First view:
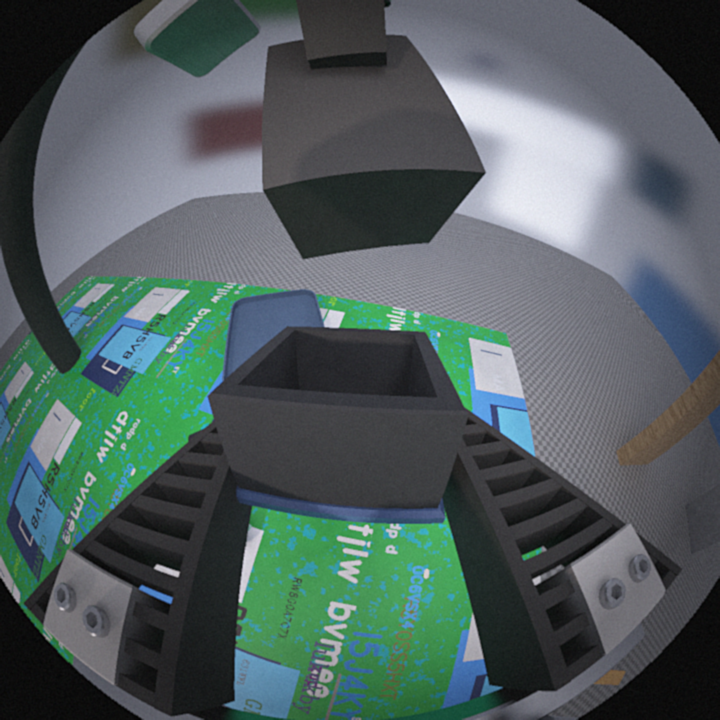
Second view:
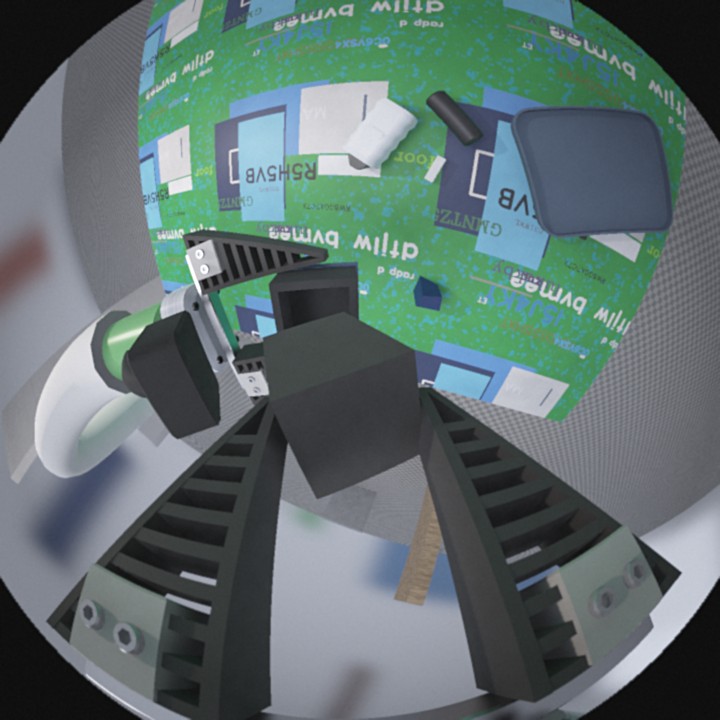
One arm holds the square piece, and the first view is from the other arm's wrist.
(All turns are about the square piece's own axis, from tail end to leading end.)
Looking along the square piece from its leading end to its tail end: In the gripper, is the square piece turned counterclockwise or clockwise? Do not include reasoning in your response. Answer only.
Clockwise
